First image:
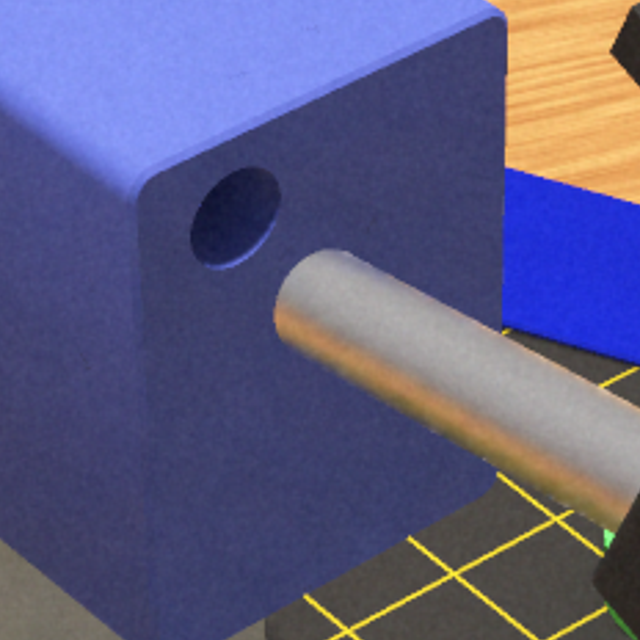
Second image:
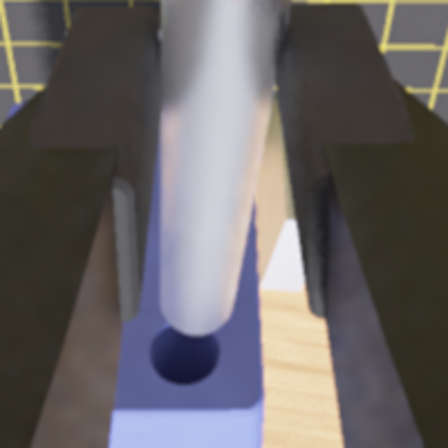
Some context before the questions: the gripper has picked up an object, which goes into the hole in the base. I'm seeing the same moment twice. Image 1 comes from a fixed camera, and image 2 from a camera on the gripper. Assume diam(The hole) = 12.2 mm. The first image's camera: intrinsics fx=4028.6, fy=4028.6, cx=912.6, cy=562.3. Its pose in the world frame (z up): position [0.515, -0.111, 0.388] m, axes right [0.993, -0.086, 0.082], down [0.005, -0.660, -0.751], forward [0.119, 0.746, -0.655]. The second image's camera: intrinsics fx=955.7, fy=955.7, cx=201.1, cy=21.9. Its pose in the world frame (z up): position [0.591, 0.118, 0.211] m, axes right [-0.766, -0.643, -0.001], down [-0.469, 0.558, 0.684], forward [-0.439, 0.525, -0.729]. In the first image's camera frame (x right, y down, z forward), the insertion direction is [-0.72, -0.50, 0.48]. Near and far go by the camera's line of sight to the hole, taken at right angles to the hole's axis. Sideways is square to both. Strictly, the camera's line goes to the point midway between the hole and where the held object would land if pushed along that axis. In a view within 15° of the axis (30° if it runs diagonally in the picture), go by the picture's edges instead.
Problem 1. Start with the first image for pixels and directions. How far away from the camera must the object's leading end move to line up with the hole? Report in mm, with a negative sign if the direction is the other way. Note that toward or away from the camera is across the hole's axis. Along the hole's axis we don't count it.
1.5

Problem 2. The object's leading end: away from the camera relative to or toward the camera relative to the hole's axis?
toward

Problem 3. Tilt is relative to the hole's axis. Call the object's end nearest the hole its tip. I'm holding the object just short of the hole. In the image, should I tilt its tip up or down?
Up

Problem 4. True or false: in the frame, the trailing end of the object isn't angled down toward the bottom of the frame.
True

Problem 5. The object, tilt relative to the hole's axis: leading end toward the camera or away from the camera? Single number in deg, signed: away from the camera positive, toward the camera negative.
11

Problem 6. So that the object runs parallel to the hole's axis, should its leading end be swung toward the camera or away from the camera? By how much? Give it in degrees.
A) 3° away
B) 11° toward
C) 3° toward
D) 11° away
B
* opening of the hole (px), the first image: (236, 218)
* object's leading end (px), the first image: (321, 303)
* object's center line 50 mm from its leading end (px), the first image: (627, 471)
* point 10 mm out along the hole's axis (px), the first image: (296, 261)
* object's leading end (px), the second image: (196, 298)
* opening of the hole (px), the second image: (184, 351)
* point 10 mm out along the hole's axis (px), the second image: (182, 321)
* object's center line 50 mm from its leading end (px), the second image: (210, 152)
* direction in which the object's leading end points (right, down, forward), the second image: [-0.04, 0.58, 0.82]
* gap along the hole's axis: 17.0 mm
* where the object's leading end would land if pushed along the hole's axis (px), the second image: (199, 350)
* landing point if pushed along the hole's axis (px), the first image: (217, 227)

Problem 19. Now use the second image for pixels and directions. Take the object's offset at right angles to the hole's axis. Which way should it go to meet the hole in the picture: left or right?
Left
